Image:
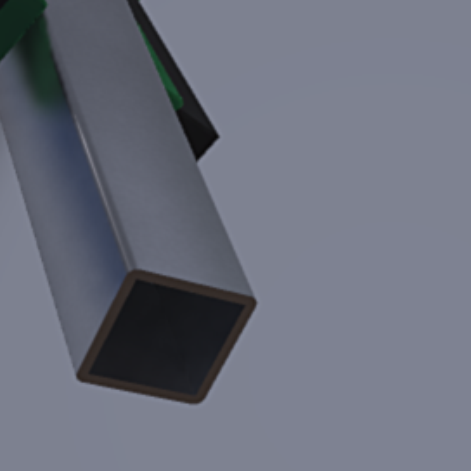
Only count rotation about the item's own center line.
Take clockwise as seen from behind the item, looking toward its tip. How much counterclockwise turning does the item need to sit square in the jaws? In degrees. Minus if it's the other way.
+18

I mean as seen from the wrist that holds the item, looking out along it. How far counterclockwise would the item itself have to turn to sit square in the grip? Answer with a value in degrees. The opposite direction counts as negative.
+18

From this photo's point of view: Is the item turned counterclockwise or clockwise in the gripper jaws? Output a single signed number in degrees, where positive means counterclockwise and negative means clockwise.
+18
